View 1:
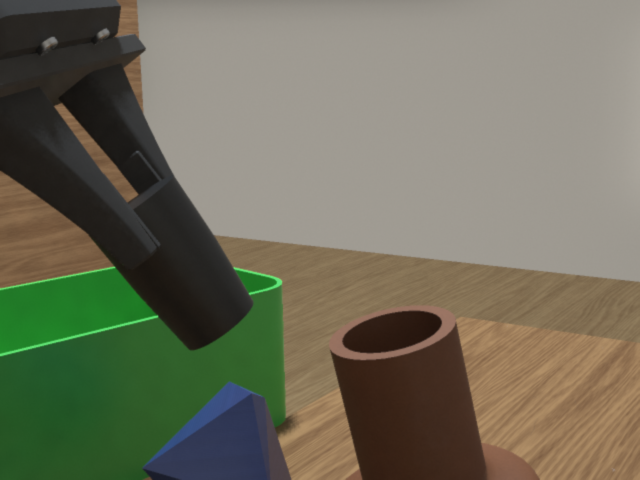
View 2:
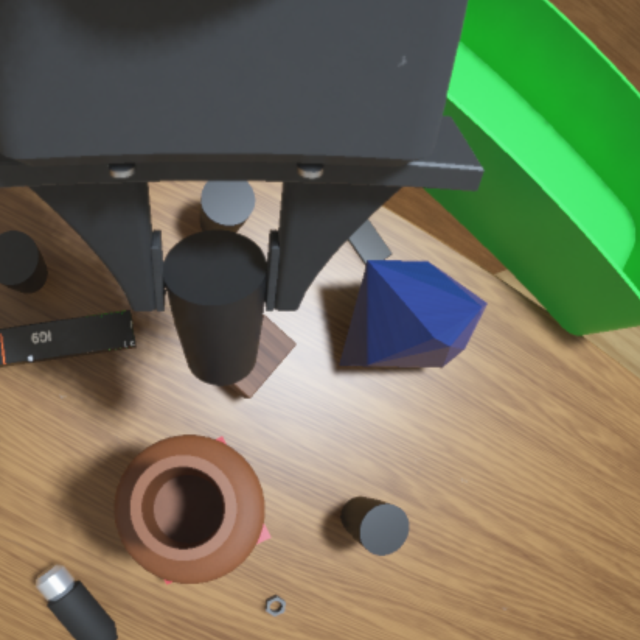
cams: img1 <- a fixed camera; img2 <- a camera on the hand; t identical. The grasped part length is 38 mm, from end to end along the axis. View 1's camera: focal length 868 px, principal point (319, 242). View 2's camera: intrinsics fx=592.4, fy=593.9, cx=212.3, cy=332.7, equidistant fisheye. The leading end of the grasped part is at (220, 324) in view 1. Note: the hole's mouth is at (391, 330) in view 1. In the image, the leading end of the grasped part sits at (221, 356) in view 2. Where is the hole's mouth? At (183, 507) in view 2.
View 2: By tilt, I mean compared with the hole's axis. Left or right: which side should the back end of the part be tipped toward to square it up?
Right
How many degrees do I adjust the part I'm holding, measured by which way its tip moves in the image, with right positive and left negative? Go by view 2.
-3°
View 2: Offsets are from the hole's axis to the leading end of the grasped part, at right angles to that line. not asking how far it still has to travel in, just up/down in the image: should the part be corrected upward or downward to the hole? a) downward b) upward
a
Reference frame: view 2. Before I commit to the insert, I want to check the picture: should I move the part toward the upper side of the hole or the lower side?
Move it toward the lower side in the picture.
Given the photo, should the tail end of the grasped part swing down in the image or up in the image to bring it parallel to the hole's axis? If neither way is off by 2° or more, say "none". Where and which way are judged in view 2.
down
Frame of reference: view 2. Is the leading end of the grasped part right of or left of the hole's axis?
right
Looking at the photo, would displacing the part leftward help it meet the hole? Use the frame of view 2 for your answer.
Yes
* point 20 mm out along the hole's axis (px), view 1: (373, 251)
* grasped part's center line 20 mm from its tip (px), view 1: (174, 262)
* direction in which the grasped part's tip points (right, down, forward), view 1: [0.55, 0.80, 0.24]
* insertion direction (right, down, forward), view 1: [0.23, 0.94, 0.26]
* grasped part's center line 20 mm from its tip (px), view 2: (218, 312)
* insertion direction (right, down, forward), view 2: [0.00, 0.30, 0.95]
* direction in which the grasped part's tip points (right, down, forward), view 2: [0.06, 0.61, 0.79]
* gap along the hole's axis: 6 mm
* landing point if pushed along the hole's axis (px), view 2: (221, 361)
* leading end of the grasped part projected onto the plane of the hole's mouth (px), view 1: (226, 344)
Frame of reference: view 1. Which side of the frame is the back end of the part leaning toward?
Left
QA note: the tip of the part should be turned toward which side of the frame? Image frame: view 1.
Left
